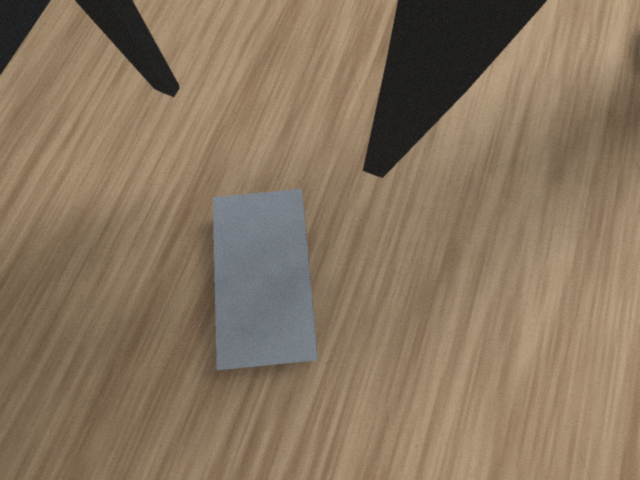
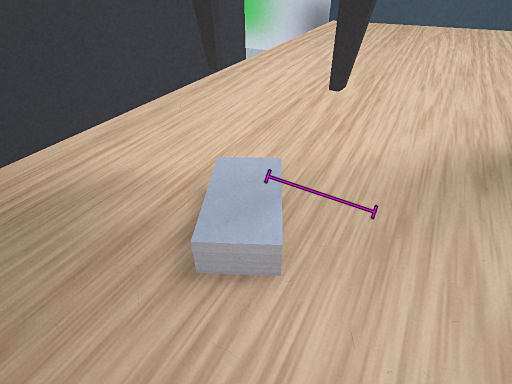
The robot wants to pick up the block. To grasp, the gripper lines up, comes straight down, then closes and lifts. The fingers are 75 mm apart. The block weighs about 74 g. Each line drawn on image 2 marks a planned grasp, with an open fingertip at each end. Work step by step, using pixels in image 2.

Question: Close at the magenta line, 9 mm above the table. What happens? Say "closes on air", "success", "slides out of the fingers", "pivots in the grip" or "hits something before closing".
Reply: Open fingertips: [267, 176] and [374, 212]
Way in: a finger hits the block at [259, 158].
Answer: hits something before closing
